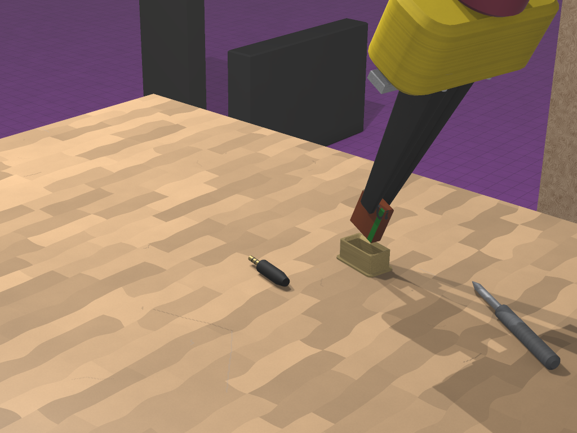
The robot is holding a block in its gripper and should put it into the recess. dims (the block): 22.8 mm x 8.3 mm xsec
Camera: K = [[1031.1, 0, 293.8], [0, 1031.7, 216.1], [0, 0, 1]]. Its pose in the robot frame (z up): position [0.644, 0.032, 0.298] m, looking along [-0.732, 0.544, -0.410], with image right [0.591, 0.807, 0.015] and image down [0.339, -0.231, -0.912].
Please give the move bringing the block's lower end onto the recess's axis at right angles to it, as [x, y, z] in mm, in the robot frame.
[1.0, 0.0, 0.0]

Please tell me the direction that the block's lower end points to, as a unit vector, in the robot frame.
[-0.35, -0.08, -0.93]

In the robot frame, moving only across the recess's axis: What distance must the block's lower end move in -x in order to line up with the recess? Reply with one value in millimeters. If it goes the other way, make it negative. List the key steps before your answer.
Move right ≈ 0.6 mm, along [0.66, 0.76, 0.00]
Move away from the camera ≈ -0.7 mm, along [-0.76, 0.66, 0.00]
x: 0.6 × 0.66 + -0.7 × -0.76 = 0.9 mm
So: -0.9

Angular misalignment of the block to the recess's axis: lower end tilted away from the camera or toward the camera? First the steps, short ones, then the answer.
Lower end at (364, 231)
10 mm back along its center line: (369, 219)
If it were straight, that would be at (365, 216)
The difference has a component of 1.4 px toward the camera
At about 0.65 px/mm, that's 1.4 / 0.65 = 2.2 mm
Its tail end leans asin(2.2 / 10) = 13° that way, so its lower end points away from the camera
So: away

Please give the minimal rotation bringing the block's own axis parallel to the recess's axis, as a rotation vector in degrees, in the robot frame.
[5, -21, 0]

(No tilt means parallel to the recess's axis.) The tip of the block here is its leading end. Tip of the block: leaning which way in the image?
Left

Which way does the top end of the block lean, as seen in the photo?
Right

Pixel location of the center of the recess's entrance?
(364, 244)

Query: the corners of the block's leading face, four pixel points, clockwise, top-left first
(350, 221), (358, 219), (378, 241), (370, 243)

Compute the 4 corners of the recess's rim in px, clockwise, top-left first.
(346, 239), (358, 235), (384, 249), (371, 253)

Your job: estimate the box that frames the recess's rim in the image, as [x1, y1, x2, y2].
[346, 235, 384, 253]

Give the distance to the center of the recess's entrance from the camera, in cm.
65.7 cm

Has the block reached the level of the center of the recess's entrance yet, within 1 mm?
no

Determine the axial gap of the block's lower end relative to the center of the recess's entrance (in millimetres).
8.8 mm
